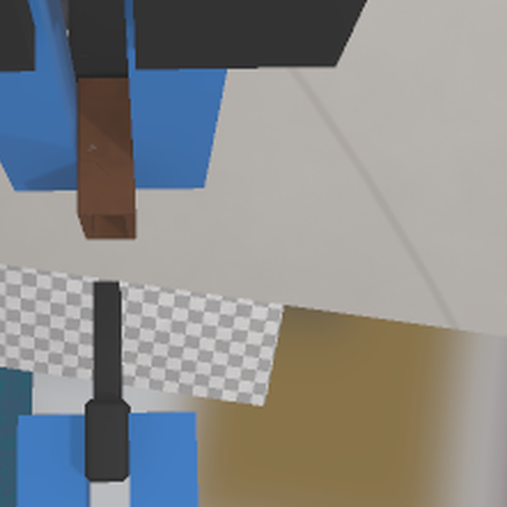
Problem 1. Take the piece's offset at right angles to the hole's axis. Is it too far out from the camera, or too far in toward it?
Too far out from the camera, 23.9 mm.
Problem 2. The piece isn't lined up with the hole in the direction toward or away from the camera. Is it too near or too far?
Too far
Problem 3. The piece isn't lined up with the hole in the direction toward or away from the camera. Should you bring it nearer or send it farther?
Nearer
